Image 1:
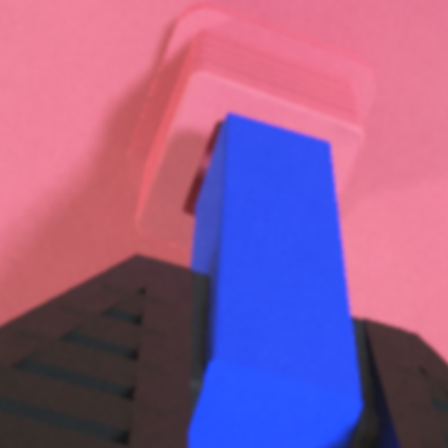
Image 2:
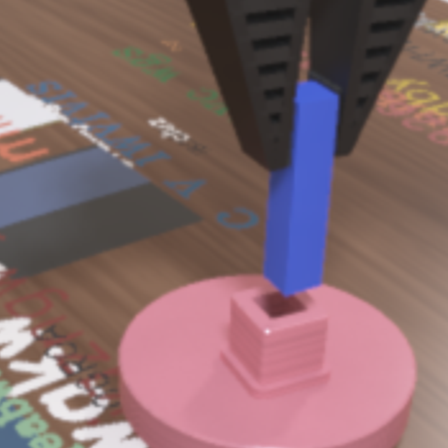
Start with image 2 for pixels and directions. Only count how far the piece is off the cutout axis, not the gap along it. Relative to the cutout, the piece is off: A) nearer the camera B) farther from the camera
A
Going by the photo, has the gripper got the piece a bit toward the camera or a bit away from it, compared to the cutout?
A bit toward the camera, 3.4 mm.
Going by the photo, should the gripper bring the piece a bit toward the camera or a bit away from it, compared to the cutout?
A bit away from the camera, 3.4 mm.
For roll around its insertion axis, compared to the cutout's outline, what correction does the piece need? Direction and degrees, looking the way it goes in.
Clockwise 3°
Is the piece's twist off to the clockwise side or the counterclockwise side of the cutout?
counterclockwise
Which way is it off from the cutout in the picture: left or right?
Right
